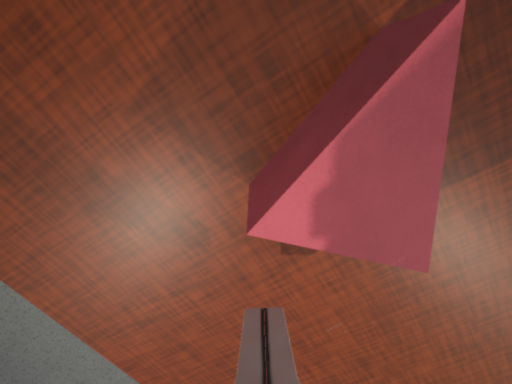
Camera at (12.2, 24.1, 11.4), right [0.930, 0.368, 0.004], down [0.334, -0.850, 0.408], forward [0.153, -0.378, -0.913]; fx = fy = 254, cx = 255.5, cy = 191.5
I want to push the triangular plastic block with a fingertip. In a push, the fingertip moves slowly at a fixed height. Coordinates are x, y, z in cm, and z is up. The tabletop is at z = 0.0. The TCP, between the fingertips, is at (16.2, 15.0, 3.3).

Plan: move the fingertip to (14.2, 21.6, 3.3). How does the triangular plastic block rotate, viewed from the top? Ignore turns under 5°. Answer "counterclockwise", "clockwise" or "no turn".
clockwise

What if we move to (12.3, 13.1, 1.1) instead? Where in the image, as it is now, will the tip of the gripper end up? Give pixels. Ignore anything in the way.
(180, 287)
